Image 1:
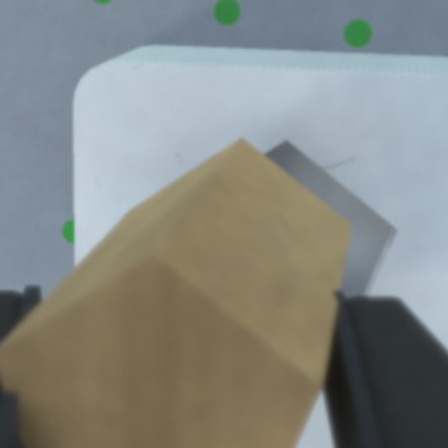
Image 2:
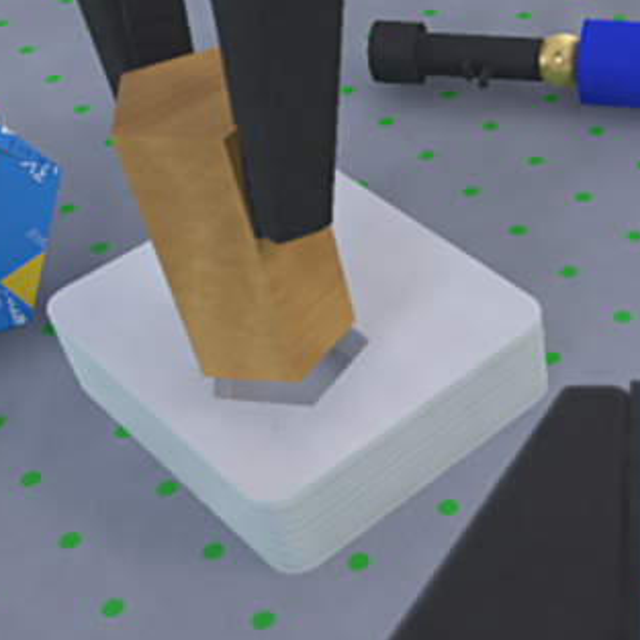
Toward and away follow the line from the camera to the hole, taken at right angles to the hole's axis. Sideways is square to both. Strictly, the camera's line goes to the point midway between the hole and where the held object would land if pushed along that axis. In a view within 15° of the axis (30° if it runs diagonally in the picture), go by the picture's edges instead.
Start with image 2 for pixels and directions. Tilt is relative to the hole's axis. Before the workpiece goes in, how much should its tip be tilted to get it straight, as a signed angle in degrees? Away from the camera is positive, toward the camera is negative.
+2°
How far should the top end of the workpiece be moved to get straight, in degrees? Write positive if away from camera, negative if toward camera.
-2°
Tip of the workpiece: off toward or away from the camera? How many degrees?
Toward, 2°
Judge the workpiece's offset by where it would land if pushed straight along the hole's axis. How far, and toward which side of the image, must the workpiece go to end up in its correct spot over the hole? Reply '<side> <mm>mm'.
right 1mm
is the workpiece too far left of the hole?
yes
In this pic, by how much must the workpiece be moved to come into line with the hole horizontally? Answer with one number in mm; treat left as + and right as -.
-1 mm
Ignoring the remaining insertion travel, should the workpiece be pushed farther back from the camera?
Yes.
